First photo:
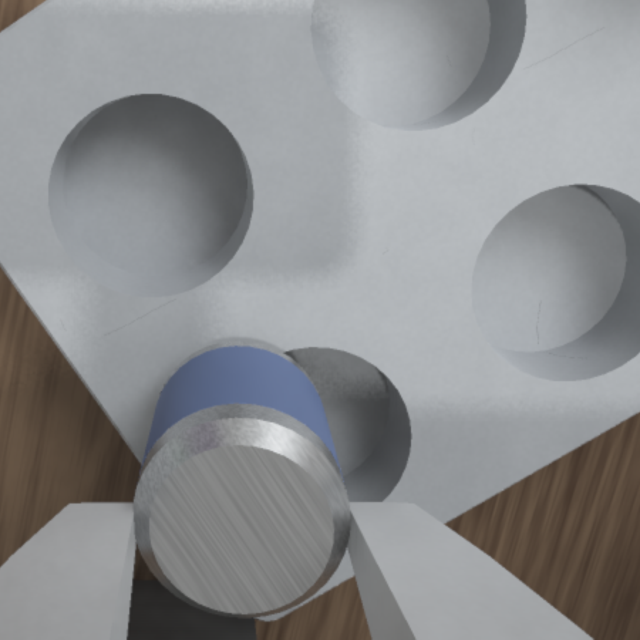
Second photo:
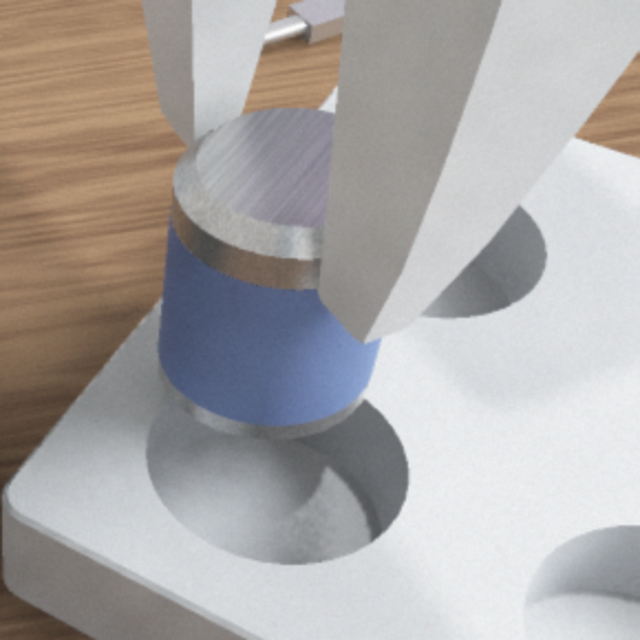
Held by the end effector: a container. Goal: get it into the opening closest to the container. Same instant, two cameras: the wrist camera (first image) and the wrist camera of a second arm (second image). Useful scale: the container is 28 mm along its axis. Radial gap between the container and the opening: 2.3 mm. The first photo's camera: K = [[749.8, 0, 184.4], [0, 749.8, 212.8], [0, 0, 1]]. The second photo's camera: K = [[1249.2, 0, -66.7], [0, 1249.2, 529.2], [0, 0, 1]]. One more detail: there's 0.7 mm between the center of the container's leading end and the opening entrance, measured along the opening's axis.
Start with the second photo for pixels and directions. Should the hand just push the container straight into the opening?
Not yet. Tilt the container's rear end 2° right and 2° to the near side, pivoting on its leading end. Shift the container 4 mm right and 11 mm to the near side. Then push it straight in.
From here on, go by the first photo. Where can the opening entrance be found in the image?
[313, 440]
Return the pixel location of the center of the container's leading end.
[239, 414]
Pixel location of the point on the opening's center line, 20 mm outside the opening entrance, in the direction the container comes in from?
[341, 521]
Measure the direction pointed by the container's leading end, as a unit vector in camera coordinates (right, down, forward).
[0.07, -0.17, 0.98]
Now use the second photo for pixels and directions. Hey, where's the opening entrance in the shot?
[275, 458]
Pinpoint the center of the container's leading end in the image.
[259, 376]
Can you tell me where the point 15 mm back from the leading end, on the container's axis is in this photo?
[278, 270]
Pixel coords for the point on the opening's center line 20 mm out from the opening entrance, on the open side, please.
[312, 323]
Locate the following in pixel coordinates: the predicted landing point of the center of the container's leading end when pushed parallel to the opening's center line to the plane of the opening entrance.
[258, 381]
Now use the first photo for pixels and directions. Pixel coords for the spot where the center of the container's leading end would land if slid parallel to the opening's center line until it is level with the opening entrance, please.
[238, 412]
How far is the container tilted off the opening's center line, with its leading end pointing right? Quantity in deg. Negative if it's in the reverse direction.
3
